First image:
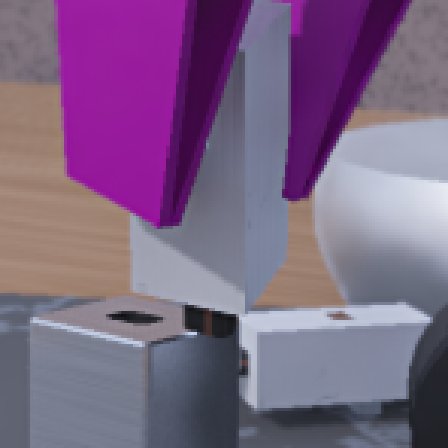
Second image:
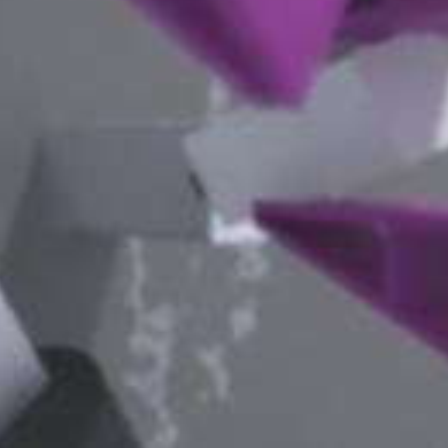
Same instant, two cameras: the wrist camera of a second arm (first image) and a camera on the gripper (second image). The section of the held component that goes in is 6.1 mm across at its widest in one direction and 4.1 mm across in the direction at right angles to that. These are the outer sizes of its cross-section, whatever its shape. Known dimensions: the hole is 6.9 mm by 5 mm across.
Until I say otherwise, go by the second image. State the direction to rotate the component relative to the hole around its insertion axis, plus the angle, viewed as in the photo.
clockwise, 18°
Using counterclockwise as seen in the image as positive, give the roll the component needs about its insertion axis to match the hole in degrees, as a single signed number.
-18
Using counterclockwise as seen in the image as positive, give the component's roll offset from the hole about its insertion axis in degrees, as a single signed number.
18
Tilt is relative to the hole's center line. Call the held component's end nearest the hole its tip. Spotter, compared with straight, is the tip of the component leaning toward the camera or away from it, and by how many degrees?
Away from the camera, 13°
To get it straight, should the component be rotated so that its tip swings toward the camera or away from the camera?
Toward the camera
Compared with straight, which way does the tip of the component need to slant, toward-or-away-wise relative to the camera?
Toward the camera
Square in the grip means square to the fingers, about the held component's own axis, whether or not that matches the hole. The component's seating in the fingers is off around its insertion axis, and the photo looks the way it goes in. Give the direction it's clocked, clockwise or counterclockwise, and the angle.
counterclockwise, 19°
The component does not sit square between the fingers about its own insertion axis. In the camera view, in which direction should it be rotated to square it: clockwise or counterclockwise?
Clockwise
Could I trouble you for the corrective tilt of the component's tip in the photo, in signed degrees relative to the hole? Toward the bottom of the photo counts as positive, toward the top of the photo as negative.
-15°
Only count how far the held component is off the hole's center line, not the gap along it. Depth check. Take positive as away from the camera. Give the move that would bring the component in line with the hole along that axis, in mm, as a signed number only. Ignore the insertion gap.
+12
